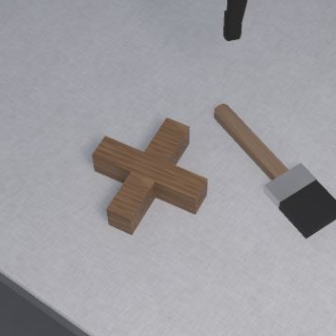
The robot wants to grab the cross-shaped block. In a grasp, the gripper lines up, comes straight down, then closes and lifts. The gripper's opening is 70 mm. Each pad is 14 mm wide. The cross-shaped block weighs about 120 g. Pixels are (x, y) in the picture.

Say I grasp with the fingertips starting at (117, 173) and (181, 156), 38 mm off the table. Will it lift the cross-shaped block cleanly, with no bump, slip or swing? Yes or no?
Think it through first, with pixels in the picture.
Way in: clear.
Between the pads: nothing. They close 7 mm short of it.
Answer: No
